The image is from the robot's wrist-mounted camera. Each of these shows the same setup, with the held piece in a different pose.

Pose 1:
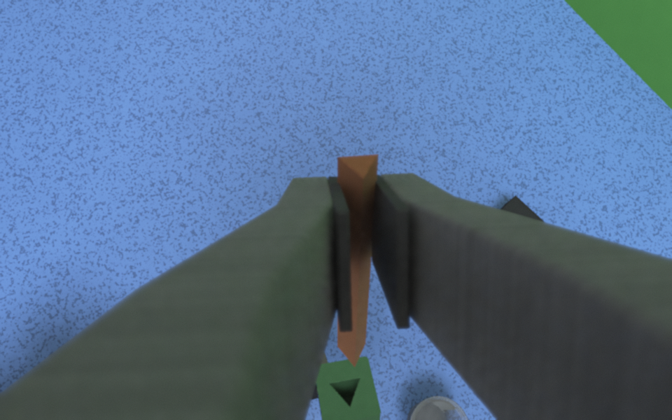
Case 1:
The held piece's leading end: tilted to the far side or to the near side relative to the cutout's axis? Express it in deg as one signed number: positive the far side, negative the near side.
-4

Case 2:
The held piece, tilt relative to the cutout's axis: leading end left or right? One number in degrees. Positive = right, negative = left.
-2

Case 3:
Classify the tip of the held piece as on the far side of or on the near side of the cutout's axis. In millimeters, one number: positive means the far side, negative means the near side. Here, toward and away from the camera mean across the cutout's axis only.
0.4
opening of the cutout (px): (346, 389)
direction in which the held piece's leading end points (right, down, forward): [0.00, 0.72, 0.69]

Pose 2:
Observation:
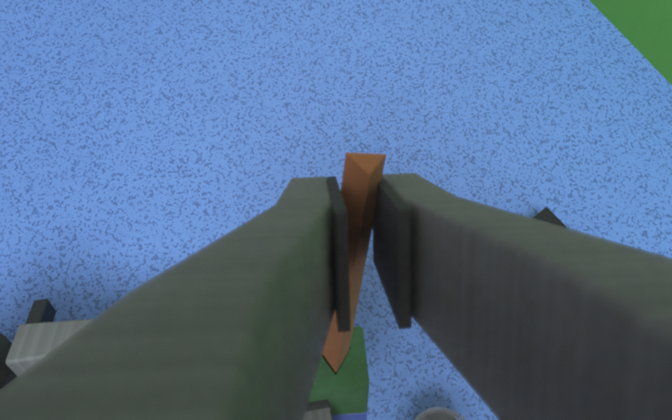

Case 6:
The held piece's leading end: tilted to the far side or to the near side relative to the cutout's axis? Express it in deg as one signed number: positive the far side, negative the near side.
0

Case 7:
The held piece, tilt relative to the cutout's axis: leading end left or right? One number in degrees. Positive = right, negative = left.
-6

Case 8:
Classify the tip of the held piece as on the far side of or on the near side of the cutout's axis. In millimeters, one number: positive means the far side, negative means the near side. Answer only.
-1.8
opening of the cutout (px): (334, 356)
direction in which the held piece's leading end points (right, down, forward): [-0.09, 0.75, 0.66]

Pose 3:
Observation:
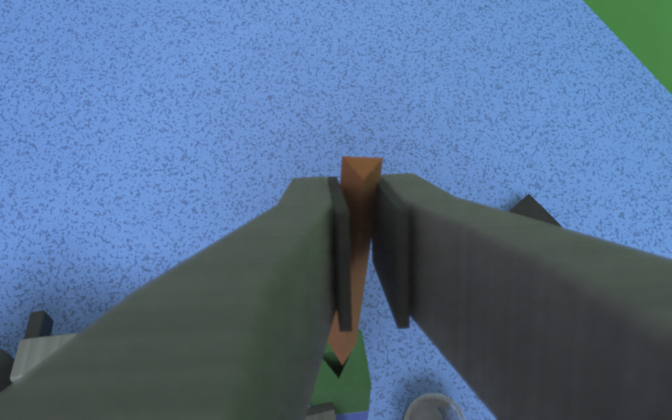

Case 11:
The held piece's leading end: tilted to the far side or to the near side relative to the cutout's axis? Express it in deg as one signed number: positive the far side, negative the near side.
0

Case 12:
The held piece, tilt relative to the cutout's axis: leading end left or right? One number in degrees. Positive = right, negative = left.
-3

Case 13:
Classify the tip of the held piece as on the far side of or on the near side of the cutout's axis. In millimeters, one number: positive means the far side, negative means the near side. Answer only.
-1.1
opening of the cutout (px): (336, 360)
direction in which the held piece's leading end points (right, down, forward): [-0.05, 0.71, 0.70]

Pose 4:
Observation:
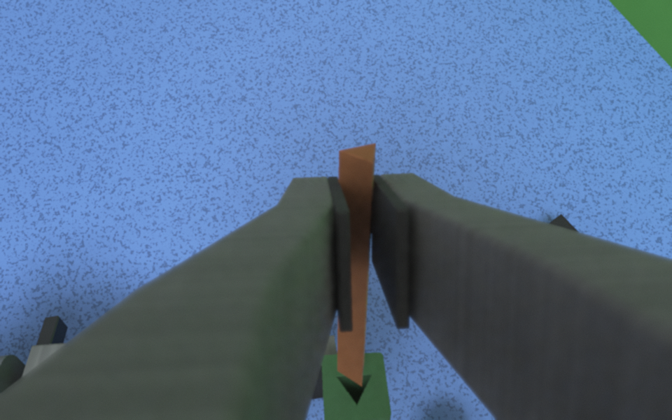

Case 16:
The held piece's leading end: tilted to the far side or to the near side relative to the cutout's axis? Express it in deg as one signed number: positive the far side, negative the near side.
-8

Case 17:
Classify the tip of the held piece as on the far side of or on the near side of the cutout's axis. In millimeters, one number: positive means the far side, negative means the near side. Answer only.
0.3
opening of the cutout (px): (355, 385)
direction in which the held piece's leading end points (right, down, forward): [0.00, 0.82, 0.58]

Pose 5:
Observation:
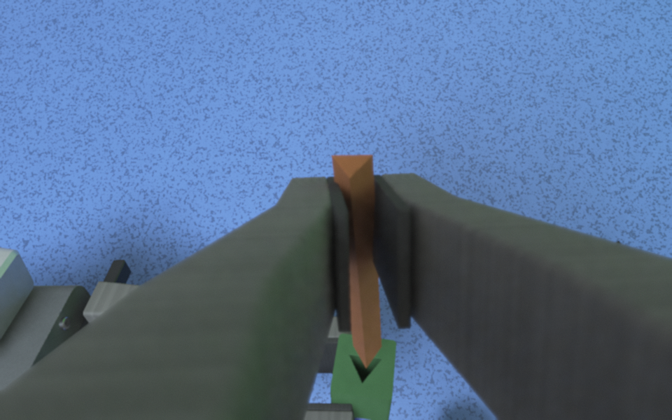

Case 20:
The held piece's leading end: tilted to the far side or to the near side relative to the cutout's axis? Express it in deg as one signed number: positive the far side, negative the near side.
-1

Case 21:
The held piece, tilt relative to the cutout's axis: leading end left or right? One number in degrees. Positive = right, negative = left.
5

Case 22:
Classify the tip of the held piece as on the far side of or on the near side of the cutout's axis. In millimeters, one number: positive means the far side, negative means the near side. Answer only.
-2.6
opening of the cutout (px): (364, 365)
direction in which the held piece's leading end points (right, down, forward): [0.09, 0.73, 0.68]

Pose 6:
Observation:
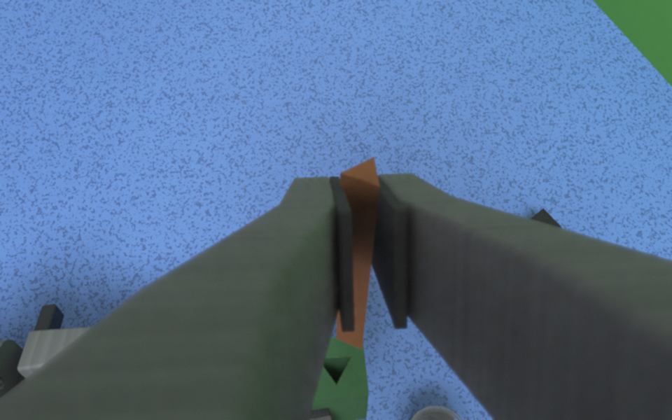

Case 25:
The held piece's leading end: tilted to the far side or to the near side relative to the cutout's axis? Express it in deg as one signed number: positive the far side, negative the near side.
6

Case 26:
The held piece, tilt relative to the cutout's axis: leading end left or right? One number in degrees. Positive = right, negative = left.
-1

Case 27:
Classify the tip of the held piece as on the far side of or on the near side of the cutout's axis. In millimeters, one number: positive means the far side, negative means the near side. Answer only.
5.0
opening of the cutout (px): (335, 366)
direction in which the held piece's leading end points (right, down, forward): [-0.01, 0.65, 0.76]

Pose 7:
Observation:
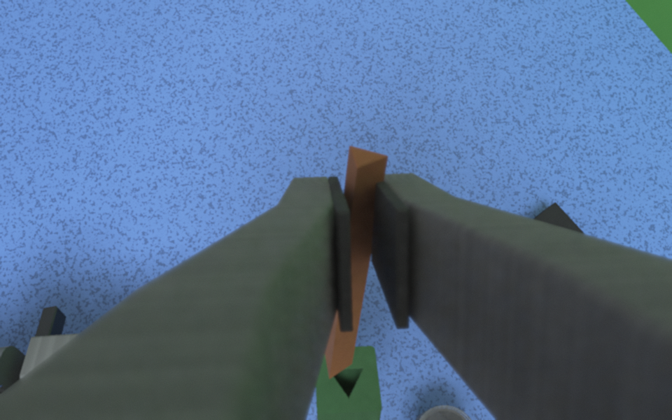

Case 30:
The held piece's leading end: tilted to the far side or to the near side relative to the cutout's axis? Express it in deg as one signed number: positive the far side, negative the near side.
-8

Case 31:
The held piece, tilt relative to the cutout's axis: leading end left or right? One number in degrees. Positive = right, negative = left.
-5

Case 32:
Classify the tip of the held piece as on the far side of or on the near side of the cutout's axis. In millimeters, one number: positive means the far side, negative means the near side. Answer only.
-0.2
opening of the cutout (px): (347, 378)
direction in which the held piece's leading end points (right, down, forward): [-0.08, 0.78, 0.62]

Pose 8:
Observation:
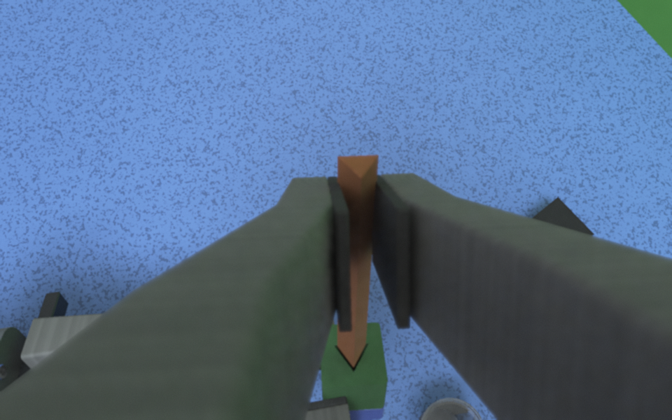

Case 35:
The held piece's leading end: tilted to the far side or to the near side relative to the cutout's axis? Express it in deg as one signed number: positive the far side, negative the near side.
0

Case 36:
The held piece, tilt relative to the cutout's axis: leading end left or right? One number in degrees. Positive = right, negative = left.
0

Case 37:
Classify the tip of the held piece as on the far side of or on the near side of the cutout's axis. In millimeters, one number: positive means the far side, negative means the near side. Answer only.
0.0
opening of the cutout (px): (352, 353)
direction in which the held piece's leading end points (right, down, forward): [0.00, 0.72, 0.69]
